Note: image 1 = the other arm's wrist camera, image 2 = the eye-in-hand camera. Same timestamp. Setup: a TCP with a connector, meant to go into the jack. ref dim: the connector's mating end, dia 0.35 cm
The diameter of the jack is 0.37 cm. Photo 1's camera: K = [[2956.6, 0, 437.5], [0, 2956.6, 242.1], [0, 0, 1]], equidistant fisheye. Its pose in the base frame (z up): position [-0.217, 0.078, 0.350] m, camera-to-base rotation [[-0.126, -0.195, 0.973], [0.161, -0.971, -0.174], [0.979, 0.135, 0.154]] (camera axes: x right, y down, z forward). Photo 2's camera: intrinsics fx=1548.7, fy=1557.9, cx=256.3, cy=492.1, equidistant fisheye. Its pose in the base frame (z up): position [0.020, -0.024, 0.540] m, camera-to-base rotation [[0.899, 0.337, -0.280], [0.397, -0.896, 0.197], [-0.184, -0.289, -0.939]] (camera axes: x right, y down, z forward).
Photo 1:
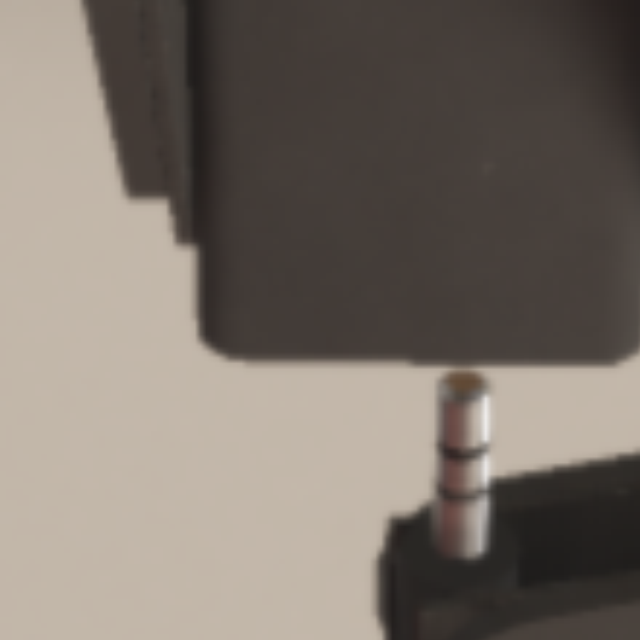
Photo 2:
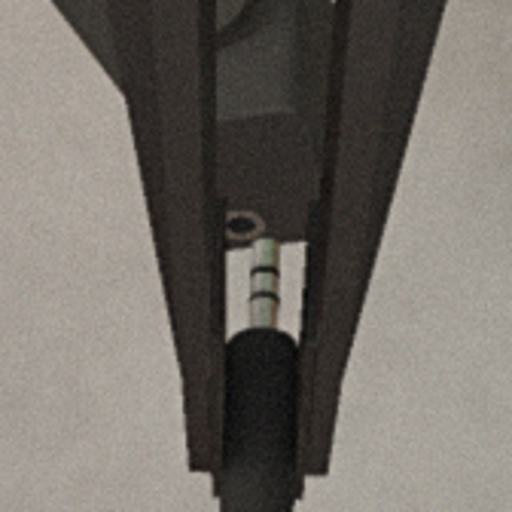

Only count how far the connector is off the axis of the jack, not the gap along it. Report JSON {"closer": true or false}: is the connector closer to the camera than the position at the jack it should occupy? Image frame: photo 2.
{"closer": true}

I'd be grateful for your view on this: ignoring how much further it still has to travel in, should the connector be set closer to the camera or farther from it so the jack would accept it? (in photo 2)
farther

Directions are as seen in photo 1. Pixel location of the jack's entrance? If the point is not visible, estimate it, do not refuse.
[296, 288]

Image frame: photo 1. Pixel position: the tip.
[464, 380]

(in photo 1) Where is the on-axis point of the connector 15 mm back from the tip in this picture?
[459, 559]

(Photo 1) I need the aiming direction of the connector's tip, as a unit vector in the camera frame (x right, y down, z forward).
[0.02, -0.82, -0.57]

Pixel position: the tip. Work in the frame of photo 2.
[266, 244]

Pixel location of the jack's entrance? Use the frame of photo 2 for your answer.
[241, 225]

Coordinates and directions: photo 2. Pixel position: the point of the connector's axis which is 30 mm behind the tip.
[258, 474]

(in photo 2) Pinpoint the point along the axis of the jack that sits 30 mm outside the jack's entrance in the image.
[231, 433]

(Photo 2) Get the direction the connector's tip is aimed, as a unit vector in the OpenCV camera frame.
[0.03, -0.89, 0.46]

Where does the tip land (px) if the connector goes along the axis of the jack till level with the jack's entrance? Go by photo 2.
[268, 168]

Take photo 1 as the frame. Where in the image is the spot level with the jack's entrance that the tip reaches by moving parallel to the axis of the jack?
[468, 233]
